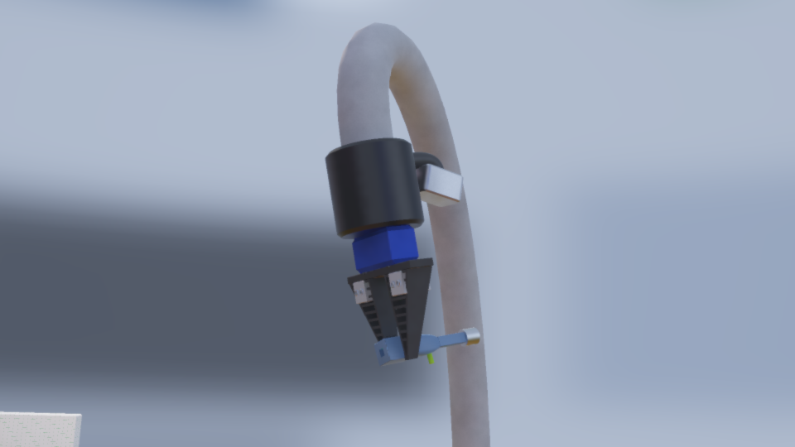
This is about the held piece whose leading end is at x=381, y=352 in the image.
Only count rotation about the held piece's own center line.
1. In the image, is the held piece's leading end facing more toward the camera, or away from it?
toward

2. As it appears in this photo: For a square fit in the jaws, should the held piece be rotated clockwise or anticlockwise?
clockwise

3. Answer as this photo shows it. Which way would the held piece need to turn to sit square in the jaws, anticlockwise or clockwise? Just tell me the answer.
clockwise

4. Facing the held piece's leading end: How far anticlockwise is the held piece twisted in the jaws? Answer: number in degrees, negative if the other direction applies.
+12.7

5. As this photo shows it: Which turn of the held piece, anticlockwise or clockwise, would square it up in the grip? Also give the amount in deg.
clockwise, 12.7°
